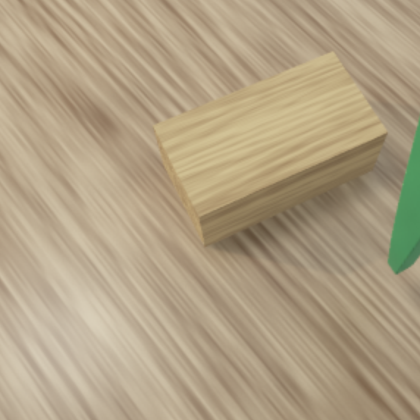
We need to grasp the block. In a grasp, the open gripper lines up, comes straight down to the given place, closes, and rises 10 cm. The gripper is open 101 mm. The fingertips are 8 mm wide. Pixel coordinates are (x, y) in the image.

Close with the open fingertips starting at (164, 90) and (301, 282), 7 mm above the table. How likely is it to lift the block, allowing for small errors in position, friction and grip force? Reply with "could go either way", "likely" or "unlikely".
likely
